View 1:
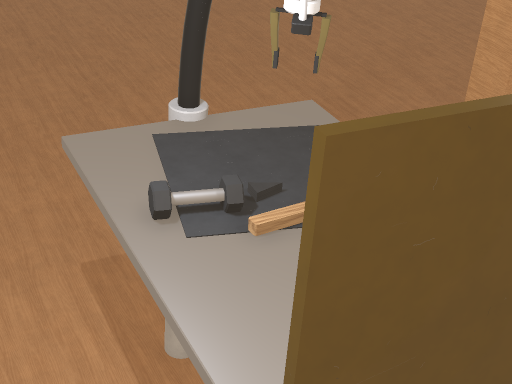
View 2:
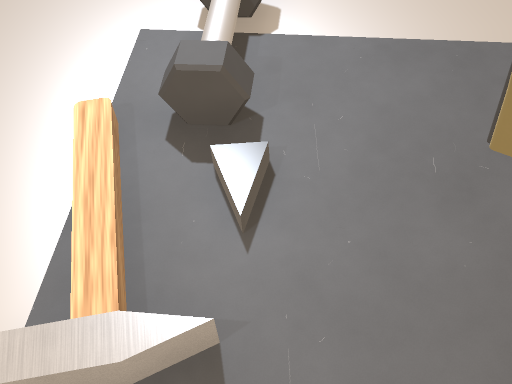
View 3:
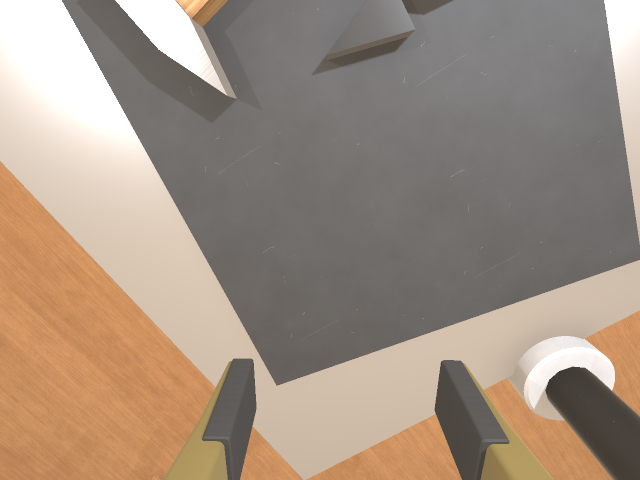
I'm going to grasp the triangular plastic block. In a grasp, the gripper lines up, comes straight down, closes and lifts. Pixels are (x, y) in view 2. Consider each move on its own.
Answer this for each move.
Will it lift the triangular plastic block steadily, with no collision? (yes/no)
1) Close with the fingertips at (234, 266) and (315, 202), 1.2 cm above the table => no
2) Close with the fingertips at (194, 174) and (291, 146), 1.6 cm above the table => yes
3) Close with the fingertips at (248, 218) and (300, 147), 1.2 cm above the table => no
